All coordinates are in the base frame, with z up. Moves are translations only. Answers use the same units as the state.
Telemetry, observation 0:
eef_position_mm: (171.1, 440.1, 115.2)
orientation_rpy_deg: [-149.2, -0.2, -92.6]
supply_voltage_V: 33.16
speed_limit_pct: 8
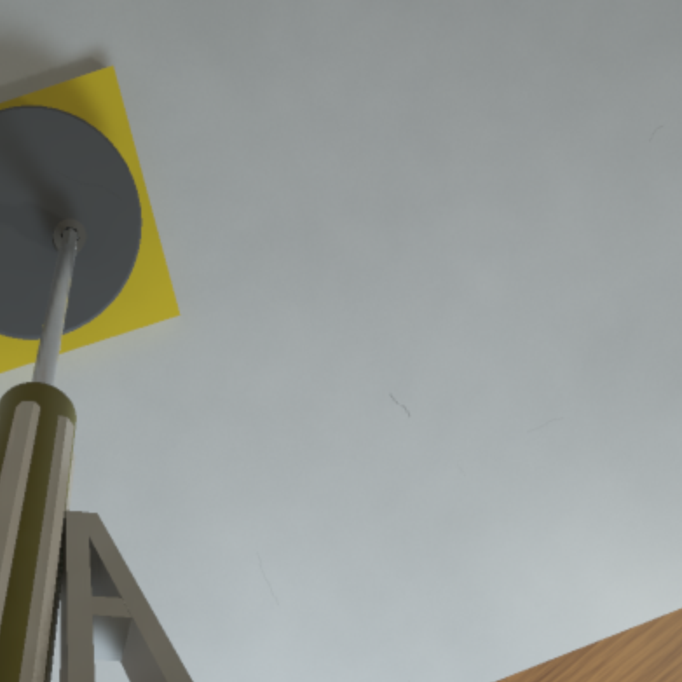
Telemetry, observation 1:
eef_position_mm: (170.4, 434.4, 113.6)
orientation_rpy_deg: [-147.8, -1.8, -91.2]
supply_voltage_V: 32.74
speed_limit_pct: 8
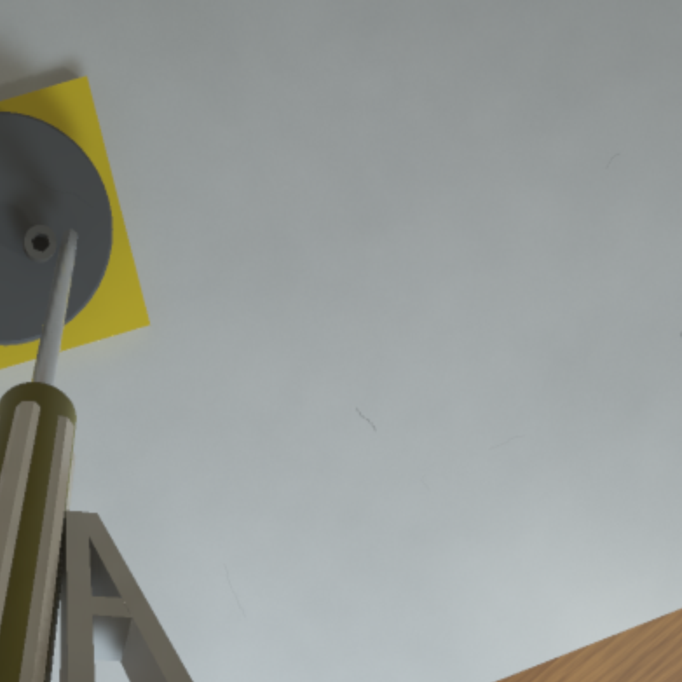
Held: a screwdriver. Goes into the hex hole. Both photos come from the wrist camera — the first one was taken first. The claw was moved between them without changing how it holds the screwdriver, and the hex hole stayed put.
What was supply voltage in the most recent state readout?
32.74 V

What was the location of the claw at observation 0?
(171.1, 440.1, 115.2)
